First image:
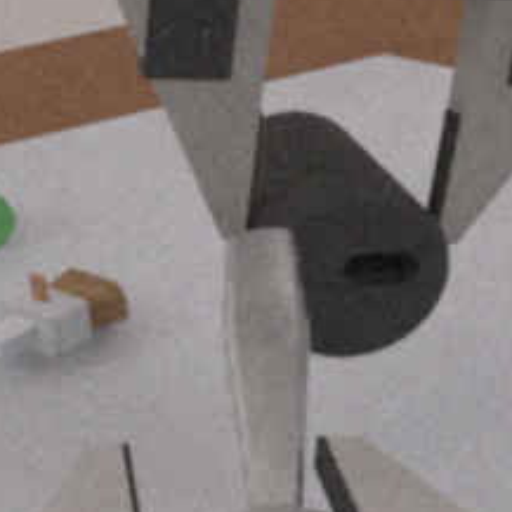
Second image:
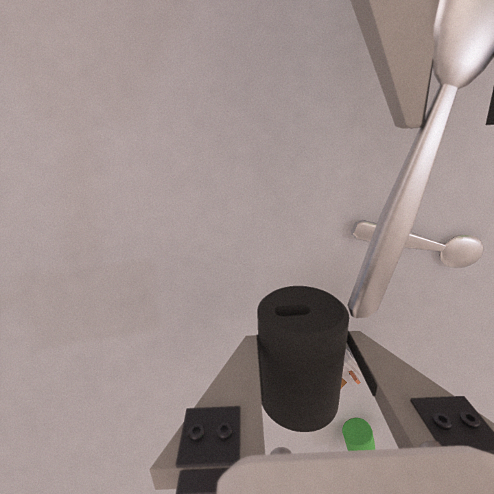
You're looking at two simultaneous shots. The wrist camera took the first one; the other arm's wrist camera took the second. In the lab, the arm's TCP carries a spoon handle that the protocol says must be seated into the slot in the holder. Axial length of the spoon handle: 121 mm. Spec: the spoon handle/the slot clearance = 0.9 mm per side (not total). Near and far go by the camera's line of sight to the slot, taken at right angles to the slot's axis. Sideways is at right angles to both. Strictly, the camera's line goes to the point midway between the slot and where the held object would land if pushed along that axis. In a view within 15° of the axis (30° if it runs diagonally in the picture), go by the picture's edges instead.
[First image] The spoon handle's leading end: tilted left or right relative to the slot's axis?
Right
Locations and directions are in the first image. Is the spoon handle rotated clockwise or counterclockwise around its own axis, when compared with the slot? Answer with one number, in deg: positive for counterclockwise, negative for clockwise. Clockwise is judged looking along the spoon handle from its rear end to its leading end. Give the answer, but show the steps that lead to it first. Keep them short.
Across its leading end, its midline runs from (239, 240) to (280, 233)
Matched to the slot, that would run from (238, 235) to (281, 238)
So it's rolled about 14° counterclockwise
=> 14
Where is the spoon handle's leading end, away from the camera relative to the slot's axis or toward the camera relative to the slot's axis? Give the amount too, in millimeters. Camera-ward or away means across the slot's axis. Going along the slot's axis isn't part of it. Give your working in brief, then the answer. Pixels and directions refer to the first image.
The first image: leading end at (259, 237), slot at (381, 269)
The second image: leading end at (359, 315), slot at (292, 310)
Let g be the gap along the axis, d the offset away from the first image's camera, and s the offset to the right in the first image
s ≈ -15.6 mm
In the first image it looks -17.8 mm out along the axis: 0.55 g + 0.83 d + 0.06 s = -17.8
In the second image it looks -0.3 mm out along the axis: 0.81 g + 0.39 d - 0.43 s = -0.3
Solving: g = 1.7 mm, d = -21.4 mm
=> 21.4 mm toward
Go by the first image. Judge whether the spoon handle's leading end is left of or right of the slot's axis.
Left
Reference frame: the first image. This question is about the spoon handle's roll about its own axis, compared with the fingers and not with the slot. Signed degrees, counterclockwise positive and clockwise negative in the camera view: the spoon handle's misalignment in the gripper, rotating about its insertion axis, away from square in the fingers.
12°
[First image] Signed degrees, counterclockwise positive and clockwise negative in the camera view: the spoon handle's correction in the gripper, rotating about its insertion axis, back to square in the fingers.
-12°
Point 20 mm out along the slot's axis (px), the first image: (421, 319)
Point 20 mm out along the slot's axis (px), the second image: (293, 267)
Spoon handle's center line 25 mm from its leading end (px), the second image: (381, 258)
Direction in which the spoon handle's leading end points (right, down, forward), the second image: [-0.17, 0.91, 0.37]
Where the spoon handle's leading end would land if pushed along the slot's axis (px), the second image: (359, 318)
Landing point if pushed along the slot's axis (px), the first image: (258, 233)
